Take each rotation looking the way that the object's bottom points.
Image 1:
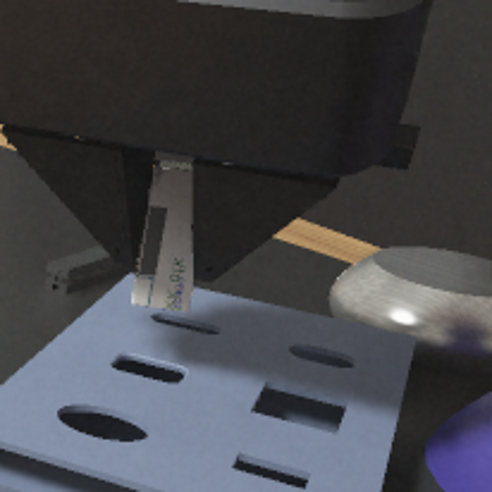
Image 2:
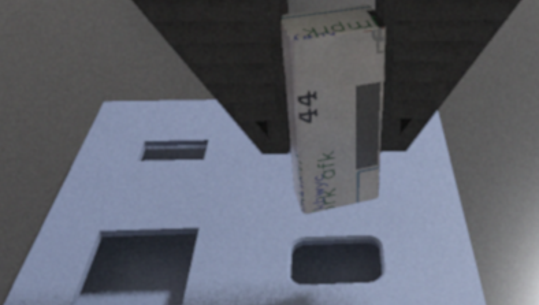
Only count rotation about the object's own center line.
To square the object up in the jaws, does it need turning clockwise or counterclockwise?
clockwise
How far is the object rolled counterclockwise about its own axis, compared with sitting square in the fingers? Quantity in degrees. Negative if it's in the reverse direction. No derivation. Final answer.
15
